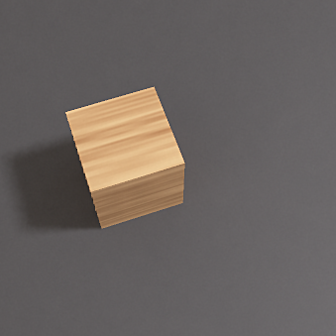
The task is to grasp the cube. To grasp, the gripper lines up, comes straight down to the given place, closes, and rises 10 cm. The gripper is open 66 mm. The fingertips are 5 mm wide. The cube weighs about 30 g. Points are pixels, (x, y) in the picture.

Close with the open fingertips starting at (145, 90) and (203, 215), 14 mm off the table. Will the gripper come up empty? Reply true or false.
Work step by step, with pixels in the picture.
Way in: clear.
The fingers overlap it by 23 mm from their tips.
They meet a corner or a slope.
That's too steep for friction to hold.
Answer: true
